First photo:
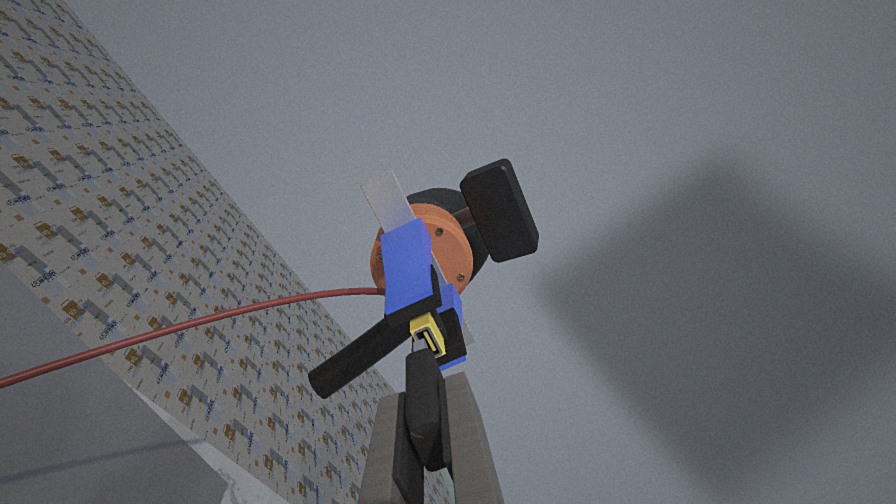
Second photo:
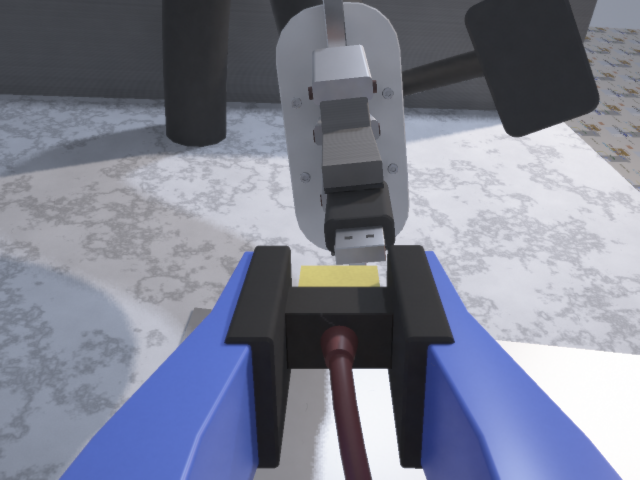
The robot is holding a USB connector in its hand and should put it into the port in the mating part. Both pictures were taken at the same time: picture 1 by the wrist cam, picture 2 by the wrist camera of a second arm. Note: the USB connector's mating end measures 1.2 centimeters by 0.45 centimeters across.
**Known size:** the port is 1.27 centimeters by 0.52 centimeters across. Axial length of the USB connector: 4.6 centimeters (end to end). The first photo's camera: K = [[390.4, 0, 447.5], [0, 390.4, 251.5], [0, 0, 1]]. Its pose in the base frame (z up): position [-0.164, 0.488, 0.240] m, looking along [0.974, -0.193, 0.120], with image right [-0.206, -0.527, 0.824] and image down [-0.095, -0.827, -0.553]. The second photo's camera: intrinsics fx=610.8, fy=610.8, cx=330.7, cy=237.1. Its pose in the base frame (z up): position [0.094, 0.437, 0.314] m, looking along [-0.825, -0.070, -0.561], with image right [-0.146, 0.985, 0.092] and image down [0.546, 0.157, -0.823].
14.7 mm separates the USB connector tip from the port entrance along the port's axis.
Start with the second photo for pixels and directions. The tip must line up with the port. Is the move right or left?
left
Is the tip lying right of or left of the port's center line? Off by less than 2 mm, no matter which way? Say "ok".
right
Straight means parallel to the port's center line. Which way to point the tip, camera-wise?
Toward the camera.
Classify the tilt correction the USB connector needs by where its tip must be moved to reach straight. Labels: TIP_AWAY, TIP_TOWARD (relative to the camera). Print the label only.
TIP_TOWARD
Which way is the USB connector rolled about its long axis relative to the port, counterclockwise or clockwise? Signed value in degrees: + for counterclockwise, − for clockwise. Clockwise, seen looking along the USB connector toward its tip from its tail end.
-5
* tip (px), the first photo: (424, 353)
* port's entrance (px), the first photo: (428, 343)
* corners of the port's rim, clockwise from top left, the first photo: (415, 333), (427, 328), (440, 353), (428, 358)
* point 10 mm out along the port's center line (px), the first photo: (428, 357)
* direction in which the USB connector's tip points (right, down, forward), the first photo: [-0.11, -0.27, 0.96]
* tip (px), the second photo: (360, 255)
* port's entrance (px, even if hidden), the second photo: (339, 283)
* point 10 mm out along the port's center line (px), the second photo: (339, 264)
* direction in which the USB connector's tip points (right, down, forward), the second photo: [-0.03, 0.40, -0.91]
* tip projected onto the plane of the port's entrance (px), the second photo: (362, 282)
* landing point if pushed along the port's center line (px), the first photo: (423, 333)
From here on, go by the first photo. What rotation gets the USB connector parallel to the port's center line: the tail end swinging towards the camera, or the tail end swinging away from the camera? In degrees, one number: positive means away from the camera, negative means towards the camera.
2
